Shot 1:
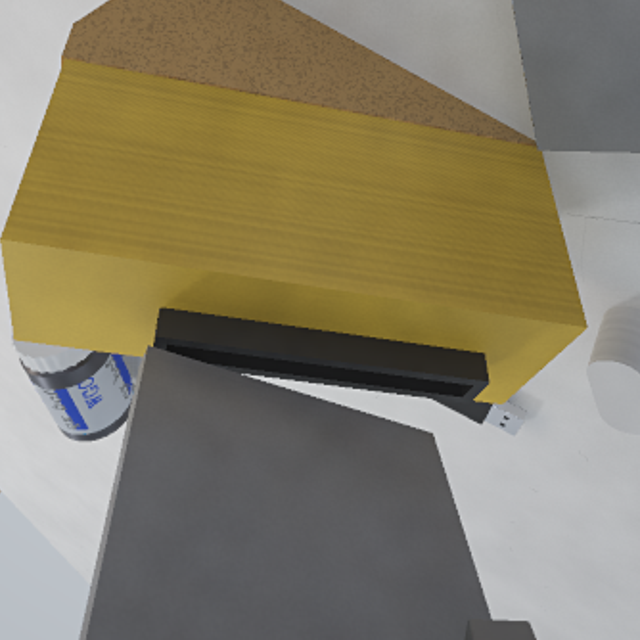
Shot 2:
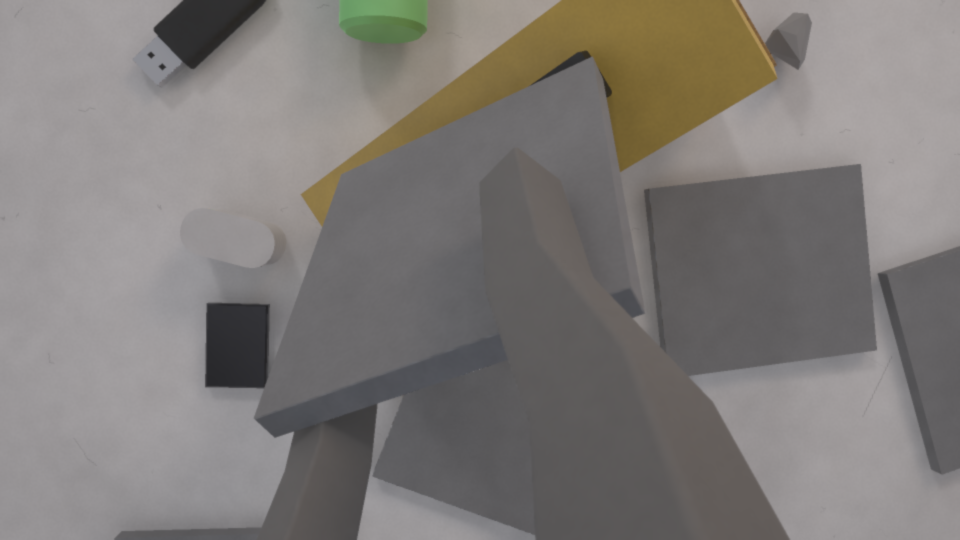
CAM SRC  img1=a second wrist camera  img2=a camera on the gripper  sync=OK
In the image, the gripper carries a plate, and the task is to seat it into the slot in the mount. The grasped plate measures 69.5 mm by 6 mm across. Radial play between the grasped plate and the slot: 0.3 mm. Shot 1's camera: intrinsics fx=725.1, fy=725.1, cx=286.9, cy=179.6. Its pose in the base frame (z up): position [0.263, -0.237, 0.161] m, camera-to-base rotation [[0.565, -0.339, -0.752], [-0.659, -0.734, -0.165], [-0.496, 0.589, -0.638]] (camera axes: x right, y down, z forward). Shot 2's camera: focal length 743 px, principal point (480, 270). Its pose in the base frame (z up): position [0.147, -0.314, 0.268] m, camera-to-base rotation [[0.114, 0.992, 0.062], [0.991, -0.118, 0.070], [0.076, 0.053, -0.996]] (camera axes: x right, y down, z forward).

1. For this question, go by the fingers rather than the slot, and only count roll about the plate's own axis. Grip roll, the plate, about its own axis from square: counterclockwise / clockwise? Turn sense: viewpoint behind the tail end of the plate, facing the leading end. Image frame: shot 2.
Clockwise
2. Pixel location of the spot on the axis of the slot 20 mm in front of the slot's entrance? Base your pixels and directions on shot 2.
(437, 173)
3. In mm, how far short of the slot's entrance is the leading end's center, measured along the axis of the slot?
4.7 mm
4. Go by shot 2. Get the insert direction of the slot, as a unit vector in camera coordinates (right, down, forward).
[0.33, -0.31, 0.89]
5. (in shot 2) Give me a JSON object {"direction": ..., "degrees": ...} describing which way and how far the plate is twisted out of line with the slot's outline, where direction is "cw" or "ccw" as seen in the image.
{"direction": "cw", "degrees": 10}
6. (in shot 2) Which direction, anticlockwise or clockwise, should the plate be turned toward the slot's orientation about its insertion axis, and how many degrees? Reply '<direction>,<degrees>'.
anticlockwise,10
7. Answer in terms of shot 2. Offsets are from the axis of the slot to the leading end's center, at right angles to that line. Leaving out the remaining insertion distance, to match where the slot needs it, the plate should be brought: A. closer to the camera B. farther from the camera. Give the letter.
B
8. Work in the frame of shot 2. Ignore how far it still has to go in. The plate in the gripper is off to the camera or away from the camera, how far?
To the camera, 4.3 mm.
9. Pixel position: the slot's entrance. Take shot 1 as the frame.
(321, 372)
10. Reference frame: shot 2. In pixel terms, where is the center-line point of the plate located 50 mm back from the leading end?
(448, 255)
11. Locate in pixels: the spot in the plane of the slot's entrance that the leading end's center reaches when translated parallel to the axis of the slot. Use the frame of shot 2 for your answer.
(471, 126)
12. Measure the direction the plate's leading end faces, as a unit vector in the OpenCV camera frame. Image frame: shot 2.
[0.05, -0.63, 0.77]
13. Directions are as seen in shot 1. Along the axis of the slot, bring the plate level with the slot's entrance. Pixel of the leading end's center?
(291, 380)
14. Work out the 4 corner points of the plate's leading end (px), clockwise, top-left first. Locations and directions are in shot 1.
(148, 344), (432, 432), (421, 450), (139, 365)
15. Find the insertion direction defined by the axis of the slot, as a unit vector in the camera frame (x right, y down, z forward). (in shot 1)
[0.04, -0.76, 0.65]
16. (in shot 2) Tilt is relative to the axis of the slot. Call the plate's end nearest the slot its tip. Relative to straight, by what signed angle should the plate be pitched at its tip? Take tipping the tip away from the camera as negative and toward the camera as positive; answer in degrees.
+6°
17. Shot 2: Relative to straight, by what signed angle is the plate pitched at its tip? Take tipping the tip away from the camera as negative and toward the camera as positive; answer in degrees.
-6°
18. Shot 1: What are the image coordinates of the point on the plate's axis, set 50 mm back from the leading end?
(306, 609)
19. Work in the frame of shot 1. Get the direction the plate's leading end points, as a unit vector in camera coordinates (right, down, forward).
[-0.05, -0.40, 0.91]
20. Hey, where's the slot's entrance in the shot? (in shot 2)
(468, 158)
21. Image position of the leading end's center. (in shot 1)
(291, 400)
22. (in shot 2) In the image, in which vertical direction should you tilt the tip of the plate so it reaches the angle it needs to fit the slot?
Down
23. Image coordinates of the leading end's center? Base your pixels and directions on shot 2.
(464, 128)
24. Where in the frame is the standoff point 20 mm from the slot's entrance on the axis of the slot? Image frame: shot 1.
(321, 462)
